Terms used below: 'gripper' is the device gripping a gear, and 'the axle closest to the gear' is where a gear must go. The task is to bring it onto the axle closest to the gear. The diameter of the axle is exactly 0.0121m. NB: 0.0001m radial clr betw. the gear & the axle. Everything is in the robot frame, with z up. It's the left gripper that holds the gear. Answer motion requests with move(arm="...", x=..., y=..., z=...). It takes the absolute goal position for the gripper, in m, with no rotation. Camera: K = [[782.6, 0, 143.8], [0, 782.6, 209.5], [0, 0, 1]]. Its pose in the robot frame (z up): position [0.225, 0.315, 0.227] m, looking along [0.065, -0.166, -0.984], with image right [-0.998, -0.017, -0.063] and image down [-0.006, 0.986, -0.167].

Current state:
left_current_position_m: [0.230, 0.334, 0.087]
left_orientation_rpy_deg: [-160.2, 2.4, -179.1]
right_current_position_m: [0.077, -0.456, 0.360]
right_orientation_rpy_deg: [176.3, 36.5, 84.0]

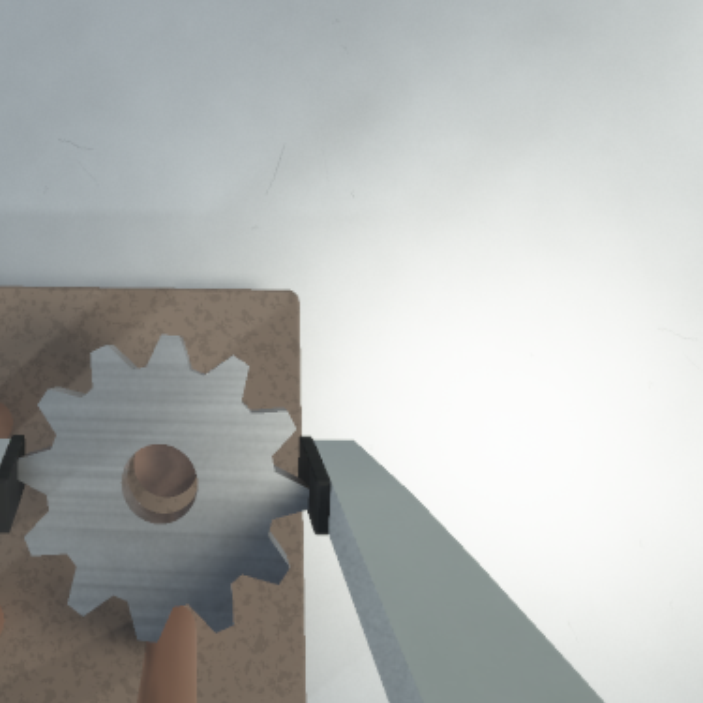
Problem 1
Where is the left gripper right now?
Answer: [0.230, 0.334, 0.087]

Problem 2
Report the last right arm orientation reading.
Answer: [176.3, 36.5, 84.0]
